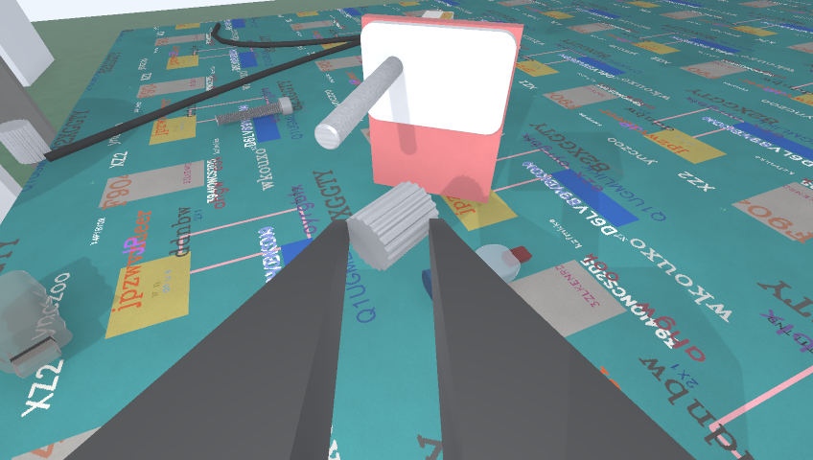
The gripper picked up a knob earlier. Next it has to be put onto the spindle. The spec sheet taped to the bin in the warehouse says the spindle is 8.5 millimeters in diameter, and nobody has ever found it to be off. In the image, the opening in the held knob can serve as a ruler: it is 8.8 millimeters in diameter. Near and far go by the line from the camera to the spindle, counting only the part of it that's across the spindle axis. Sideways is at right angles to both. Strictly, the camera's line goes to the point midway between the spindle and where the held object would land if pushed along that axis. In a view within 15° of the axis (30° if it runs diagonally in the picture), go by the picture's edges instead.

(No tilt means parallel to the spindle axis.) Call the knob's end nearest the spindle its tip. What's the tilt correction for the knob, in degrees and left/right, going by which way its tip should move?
21° left
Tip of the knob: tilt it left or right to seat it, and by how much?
Left by 21°
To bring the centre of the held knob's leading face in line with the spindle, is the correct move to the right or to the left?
left
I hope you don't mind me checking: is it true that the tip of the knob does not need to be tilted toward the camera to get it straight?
Yes
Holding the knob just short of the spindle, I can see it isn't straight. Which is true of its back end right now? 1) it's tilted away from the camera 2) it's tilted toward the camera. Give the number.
1
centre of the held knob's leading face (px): (416, 207)
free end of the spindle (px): (326, 138)
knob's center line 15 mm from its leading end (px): (382, 232)
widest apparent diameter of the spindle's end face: 25 px
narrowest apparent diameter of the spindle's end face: 18 px
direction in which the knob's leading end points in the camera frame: [0.67, -0.53, 0.52]
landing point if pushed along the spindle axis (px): (419, 199)
